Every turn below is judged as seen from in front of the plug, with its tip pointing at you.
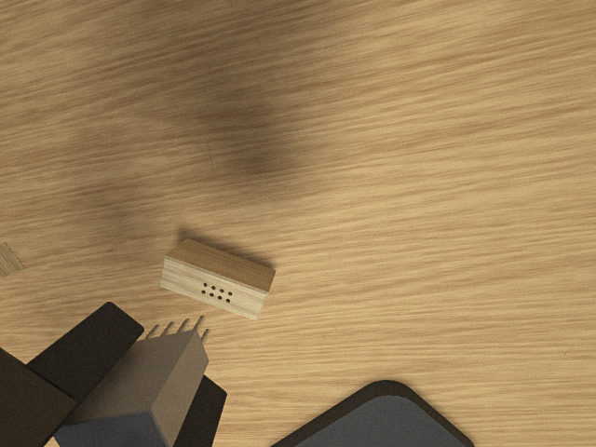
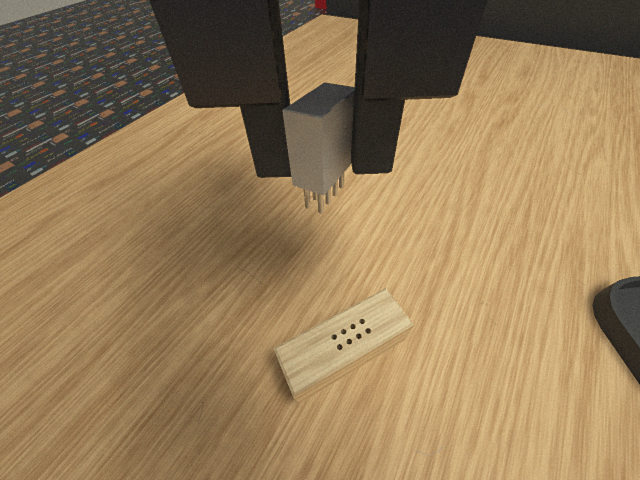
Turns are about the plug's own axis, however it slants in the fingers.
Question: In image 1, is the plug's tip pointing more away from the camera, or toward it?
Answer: Away

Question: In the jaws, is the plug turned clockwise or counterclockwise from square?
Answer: Counterclockwise
